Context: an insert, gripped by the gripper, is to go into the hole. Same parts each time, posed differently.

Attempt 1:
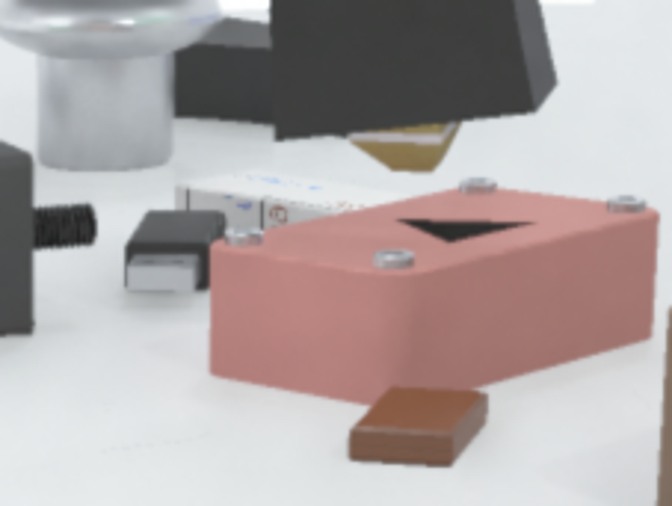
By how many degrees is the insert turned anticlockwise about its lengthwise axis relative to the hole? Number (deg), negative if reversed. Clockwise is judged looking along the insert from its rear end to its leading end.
25.8
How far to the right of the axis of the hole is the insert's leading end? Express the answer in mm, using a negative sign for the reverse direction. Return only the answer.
-6.3
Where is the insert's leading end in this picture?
[422, 168]
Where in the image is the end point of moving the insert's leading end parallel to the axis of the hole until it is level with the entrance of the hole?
[420, 232]

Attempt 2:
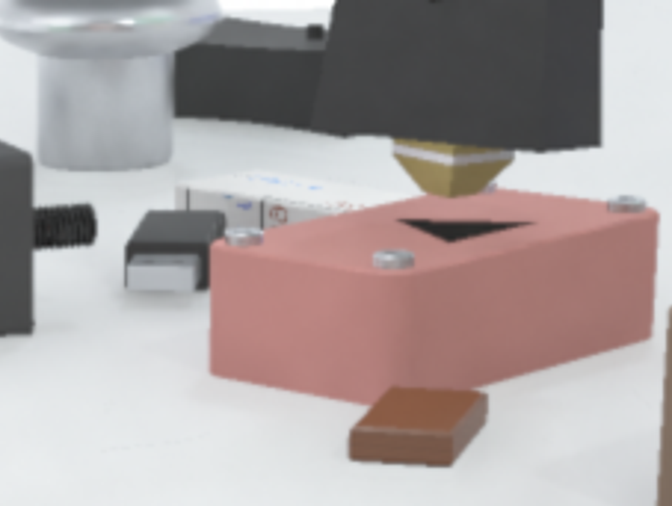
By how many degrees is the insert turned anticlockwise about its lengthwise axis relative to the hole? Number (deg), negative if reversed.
6.6
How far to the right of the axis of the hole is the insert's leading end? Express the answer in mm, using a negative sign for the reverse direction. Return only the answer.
-1.9
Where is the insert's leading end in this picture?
[449, 195]
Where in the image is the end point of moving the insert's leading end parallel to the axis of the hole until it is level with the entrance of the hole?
[447, 232]

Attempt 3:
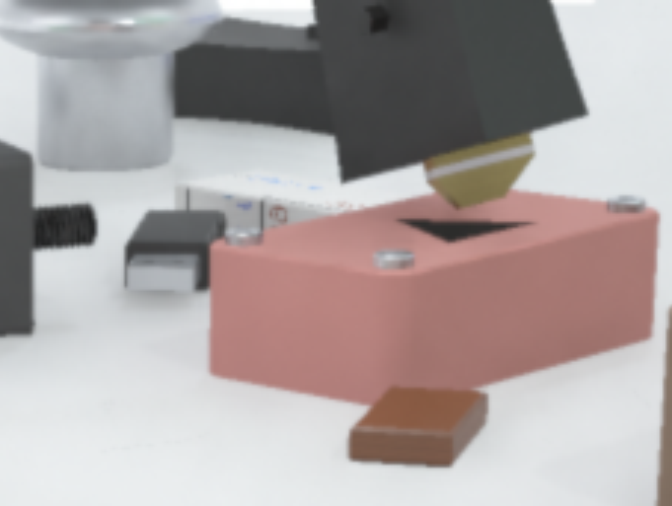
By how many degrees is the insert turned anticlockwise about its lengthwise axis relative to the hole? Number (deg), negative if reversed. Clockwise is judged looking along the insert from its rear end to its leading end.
-16.4
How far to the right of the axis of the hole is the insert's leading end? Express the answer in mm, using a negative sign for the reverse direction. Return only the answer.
2.1
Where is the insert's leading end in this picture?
[474, 205]
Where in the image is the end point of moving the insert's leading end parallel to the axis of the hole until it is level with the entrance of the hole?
[473, 225]

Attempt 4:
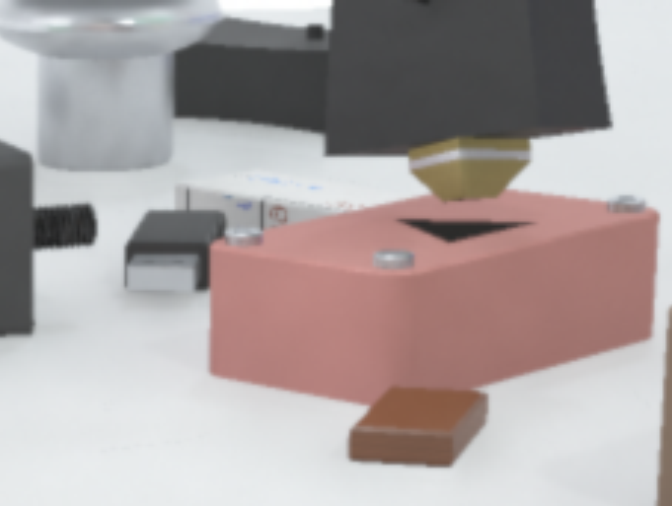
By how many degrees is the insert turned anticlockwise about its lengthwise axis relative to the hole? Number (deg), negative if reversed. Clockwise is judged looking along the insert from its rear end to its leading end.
1.7
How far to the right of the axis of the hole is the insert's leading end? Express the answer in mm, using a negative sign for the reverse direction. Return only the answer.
1.1
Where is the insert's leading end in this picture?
[468, 199]
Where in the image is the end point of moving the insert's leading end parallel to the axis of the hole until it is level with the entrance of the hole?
[467, 230]

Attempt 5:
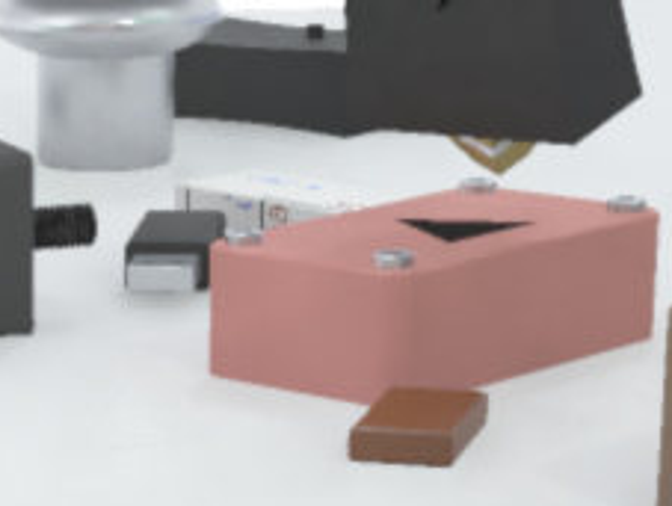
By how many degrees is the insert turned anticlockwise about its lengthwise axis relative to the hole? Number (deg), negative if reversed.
3.4
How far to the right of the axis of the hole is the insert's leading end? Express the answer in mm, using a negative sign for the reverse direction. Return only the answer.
6.1
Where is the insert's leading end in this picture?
[501, 164]
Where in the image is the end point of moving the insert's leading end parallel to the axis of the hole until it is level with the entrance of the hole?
[498, 230]

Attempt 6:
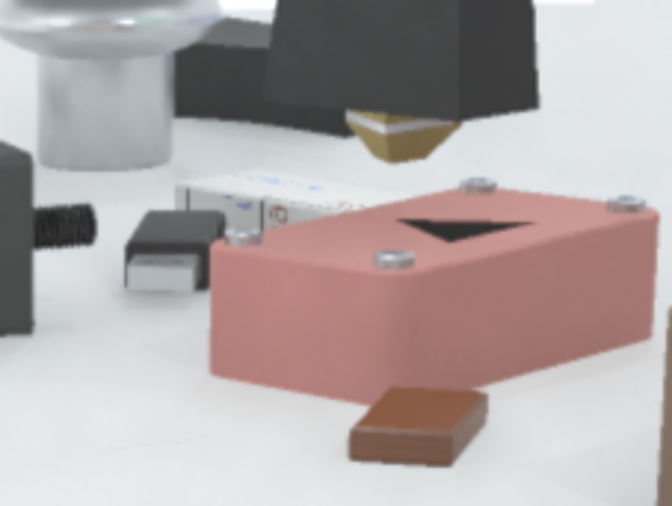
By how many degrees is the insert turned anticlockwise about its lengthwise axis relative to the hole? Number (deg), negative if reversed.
-2.6
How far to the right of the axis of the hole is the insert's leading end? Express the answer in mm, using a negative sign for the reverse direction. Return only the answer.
-10.6
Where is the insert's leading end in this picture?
[396, 160]
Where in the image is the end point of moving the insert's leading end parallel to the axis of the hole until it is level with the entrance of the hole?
[395, 218]
